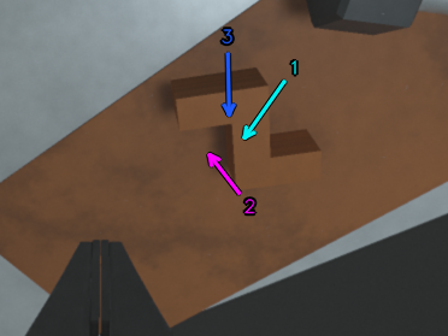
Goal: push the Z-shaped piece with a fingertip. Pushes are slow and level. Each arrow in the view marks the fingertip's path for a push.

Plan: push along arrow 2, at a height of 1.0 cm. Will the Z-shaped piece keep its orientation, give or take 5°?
No
